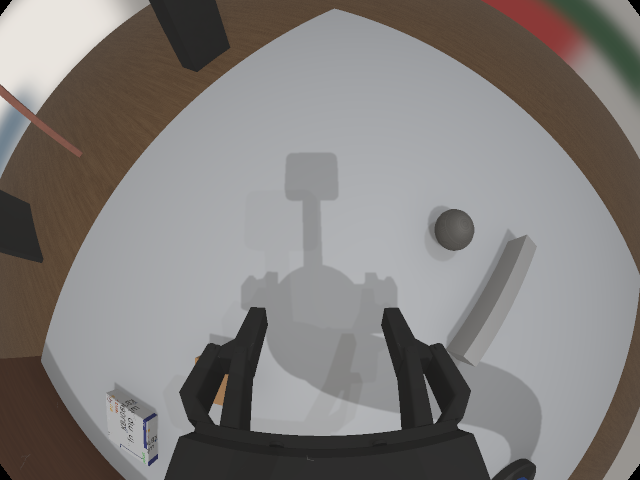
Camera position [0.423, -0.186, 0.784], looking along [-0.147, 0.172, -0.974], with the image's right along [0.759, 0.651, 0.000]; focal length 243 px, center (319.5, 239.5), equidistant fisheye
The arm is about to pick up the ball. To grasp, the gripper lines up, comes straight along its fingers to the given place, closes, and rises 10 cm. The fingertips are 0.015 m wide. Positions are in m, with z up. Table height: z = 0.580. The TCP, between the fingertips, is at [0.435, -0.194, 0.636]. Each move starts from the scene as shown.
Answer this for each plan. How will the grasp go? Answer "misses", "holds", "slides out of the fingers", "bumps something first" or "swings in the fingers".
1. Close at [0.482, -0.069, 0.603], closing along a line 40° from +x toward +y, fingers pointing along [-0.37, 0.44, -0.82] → holds
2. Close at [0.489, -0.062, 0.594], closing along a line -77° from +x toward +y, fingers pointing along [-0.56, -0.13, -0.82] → holds
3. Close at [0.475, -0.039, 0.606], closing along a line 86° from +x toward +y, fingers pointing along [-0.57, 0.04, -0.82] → bumps something first
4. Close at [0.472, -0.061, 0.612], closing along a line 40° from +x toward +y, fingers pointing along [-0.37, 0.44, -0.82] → slides out of the fingers
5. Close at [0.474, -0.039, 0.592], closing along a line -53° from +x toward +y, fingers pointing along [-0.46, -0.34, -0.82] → bumps something first
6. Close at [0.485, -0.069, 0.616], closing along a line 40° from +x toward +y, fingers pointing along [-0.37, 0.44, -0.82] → slides out of the fingers
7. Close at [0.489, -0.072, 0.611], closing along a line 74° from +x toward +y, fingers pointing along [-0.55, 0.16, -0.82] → slides out of the fingers
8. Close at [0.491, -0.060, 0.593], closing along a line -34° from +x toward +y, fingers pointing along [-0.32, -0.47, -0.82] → bumps something first
